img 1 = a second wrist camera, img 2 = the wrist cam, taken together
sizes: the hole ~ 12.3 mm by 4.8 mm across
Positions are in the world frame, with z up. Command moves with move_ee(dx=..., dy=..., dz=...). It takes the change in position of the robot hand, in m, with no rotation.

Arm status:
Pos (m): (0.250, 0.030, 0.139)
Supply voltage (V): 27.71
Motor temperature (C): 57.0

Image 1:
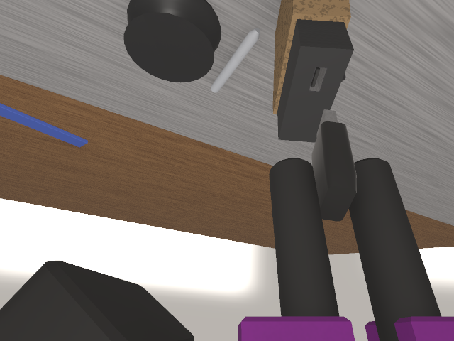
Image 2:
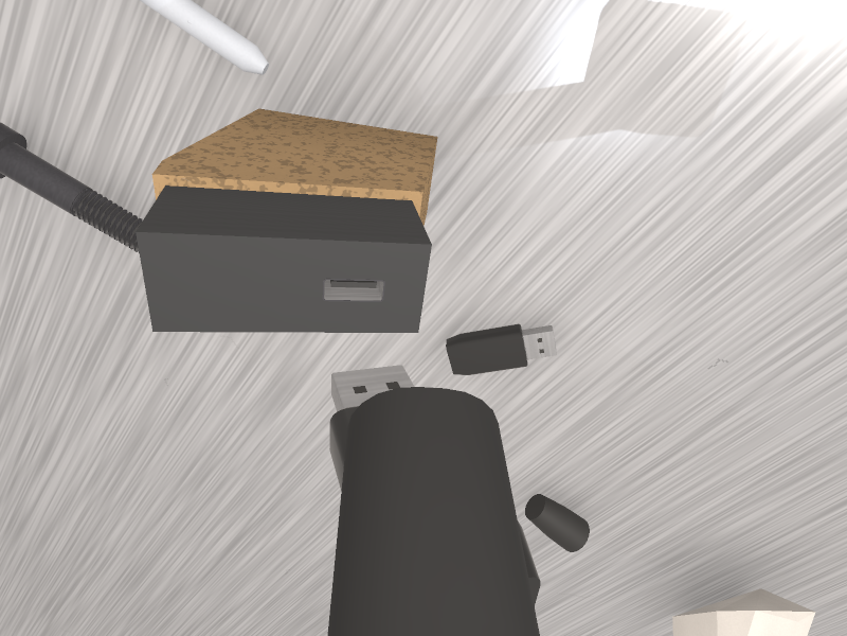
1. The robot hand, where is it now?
(0.250, 0.030, 0.139)

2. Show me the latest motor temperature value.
57.0 C

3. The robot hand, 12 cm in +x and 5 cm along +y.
move_ee(dx=0.120, dy=0.050, dz=0.000)
